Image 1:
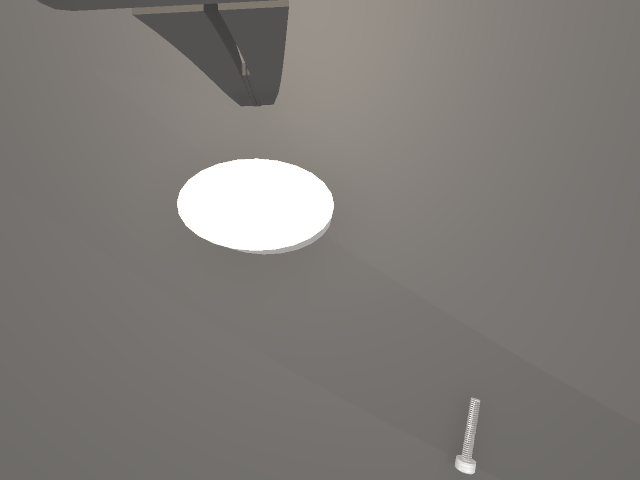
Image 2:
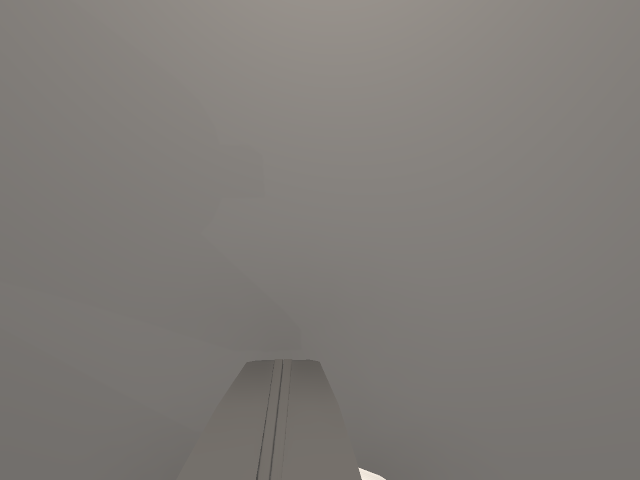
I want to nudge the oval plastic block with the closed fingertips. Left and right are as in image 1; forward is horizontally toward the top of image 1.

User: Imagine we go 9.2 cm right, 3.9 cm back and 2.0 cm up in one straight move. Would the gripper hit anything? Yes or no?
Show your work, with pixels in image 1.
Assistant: Path of the gripper's tip: (257, 100) to (411, 152)
Height above the table: 0.8 cm to 2.8 cm
Nothing is in the way.
Answer: No
